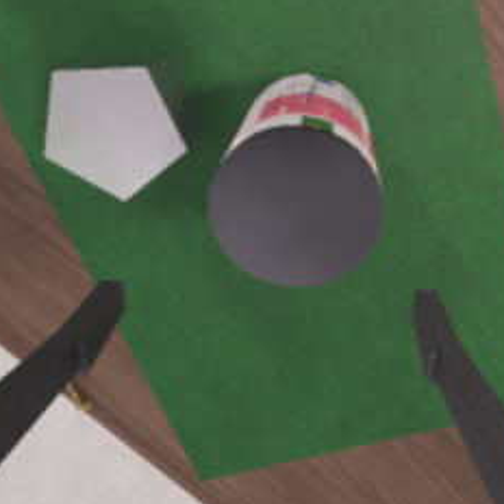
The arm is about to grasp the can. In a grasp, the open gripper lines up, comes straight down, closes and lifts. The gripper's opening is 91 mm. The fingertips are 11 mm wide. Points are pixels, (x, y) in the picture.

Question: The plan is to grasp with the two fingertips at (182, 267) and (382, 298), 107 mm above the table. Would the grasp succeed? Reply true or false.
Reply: false
